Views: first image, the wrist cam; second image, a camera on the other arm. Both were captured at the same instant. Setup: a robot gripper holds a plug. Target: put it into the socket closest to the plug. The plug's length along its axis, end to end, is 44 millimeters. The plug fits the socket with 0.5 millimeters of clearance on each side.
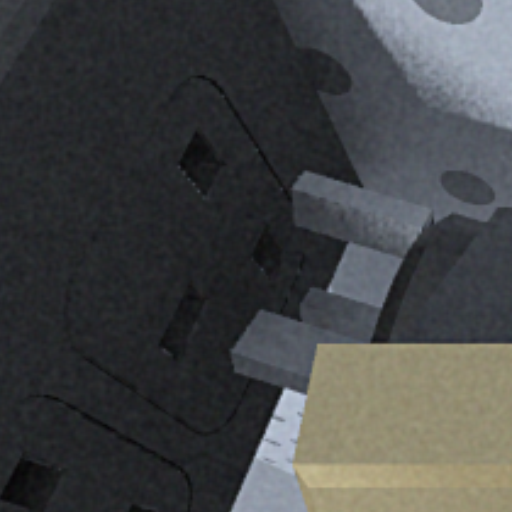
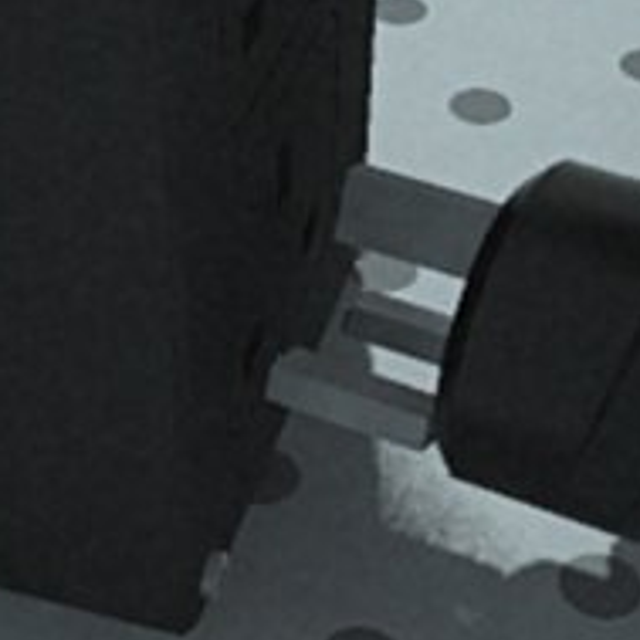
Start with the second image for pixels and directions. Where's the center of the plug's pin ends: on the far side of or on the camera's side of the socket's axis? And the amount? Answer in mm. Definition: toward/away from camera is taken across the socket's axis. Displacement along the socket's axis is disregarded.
Camera's side, 3.8 mm

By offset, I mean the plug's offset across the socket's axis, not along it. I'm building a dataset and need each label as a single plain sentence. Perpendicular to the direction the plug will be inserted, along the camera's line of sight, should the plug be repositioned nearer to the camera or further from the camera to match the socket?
It should be repositioned further from the camera.

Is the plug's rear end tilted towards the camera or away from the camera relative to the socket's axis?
Towards

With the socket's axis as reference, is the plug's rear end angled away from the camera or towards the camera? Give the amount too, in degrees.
Towards, 7°

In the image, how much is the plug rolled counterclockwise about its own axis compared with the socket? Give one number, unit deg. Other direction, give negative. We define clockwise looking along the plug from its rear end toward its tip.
-20

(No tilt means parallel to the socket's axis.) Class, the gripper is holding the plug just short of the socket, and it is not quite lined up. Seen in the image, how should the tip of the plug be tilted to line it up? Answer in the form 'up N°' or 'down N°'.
down 6°
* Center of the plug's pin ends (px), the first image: (270, 300)
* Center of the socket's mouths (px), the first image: (209, 272)
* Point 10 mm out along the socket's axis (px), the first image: (276, 289)
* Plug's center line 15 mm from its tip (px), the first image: (373, 333)
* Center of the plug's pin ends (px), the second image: (331, 262)
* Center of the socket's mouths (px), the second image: (284, 223)
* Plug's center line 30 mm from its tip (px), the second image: (590, 345)
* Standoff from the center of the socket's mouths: 7.0 mm
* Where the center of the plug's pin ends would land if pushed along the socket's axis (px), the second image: (271, 250)
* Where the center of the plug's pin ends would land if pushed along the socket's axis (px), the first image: (225, 289)
